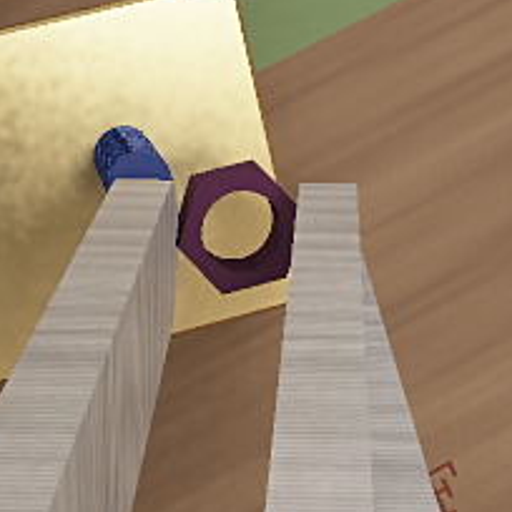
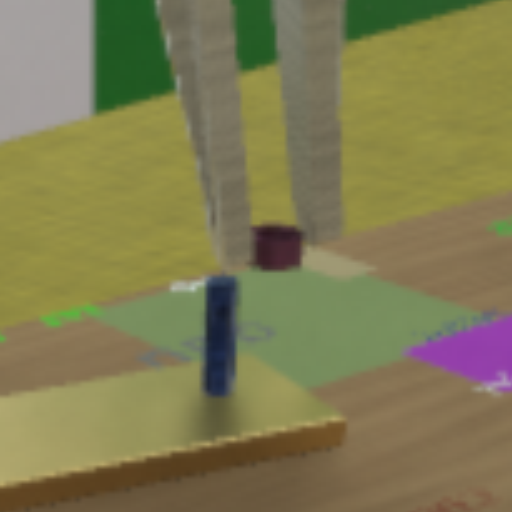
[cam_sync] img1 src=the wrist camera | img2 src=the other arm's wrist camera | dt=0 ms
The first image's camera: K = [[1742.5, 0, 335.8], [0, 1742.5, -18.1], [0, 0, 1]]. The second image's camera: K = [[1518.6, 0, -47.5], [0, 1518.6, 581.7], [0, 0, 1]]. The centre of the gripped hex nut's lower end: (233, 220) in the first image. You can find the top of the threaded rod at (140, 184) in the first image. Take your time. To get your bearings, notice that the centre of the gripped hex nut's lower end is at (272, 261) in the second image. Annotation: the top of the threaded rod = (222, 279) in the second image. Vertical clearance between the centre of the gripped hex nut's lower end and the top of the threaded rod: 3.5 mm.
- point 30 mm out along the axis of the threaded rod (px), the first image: (174, 245)
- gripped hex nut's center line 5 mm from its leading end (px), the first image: (242, 231)
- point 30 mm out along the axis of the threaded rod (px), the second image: (231, 102)
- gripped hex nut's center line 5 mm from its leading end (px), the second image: (274, 233)
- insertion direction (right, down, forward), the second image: [0.04, 0.87, 0.50]
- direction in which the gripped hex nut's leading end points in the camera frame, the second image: [0.03, 0.86, 0.52]
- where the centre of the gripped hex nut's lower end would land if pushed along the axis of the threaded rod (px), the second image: (271, 281)
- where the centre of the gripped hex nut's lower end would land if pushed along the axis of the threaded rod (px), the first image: (228, 213)
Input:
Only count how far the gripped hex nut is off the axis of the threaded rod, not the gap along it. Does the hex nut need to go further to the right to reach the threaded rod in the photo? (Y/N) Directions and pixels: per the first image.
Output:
N
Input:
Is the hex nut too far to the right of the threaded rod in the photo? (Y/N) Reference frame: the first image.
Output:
Y
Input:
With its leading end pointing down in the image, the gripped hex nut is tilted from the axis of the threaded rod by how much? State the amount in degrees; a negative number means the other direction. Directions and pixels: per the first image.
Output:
-1
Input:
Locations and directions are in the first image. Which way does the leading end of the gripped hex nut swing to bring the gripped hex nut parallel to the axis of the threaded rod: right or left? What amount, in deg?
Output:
right, 1°
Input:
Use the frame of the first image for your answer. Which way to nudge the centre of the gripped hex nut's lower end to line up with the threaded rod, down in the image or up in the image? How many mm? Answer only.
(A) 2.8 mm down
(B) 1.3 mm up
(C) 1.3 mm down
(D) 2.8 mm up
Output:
D
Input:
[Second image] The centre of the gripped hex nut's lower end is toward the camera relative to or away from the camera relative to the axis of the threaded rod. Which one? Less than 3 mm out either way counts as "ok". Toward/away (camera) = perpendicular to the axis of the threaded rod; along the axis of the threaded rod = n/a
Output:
ok
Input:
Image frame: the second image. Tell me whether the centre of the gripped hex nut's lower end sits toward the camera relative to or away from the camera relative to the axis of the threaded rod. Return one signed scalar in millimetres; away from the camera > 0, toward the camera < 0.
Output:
-0.4
